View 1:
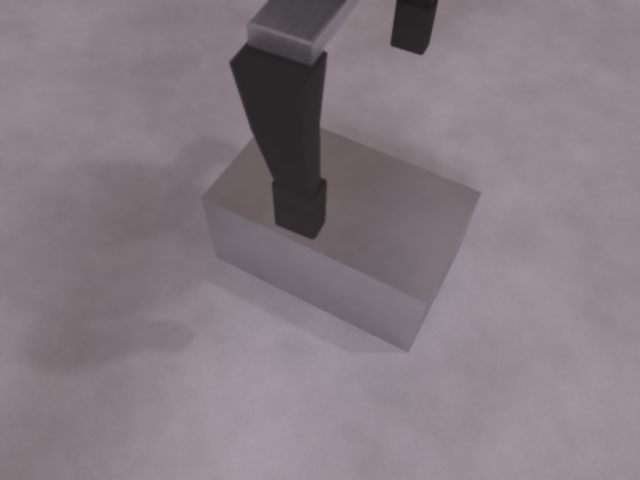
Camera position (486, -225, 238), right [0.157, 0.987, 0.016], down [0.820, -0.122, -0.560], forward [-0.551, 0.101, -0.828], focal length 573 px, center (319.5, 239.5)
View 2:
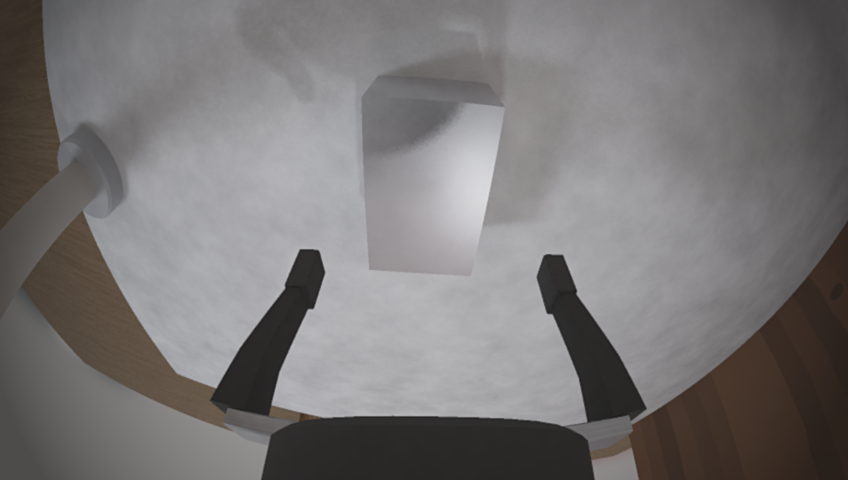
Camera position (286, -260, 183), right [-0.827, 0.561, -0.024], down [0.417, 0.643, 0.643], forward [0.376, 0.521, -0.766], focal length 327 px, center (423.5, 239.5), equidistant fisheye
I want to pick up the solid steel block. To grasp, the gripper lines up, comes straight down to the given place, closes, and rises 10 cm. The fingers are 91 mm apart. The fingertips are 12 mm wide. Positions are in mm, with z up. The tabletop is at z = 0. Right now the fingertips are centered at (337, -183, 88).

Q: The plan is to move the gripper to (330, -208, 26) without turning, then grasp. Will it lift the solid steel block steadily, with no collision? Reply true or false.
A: false

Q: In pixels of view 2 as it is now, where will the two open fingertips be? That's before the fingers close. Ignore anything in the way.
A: (331, 146) and (503, 148)

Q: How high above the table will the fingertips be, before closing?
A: 26 mm
